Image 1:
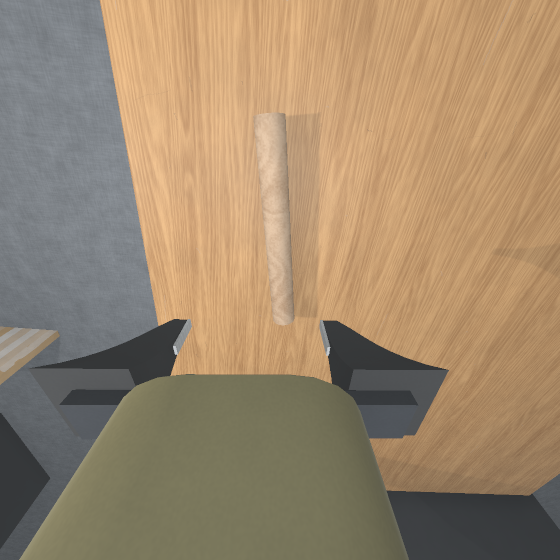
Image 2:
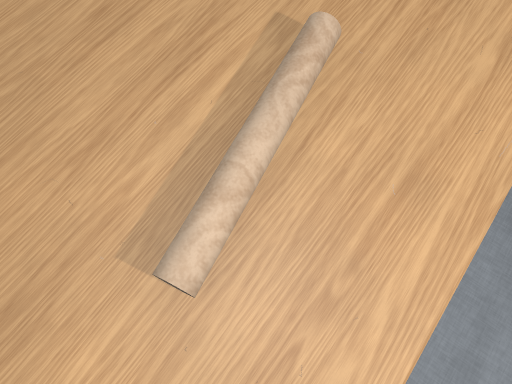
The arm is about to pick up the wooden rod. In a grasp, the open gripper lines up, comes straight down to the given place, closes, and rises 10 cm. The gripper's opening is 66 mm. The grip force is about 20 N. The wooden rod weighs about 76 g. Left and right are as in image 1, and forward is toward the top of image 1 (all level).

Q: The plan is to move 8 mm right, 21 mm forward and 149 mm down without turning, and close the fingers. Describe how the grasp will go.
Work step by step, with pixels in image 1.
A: Open fingertips: (242, 216) and (305, 217)
Their height above the table: 8 mm
Way in: clear.
The fingers overlap it by 19 mm from their tips.
Width at the pads: 27 mm
Once gripped, the pads press on it about 5° from head-on.
Weight: about 76 g
Center of mass: (277, 237), 21 mm horizontally from the middle of where it's gripped
The pads can hold that.
Answer: It's held firmly, and lifts cleanly.
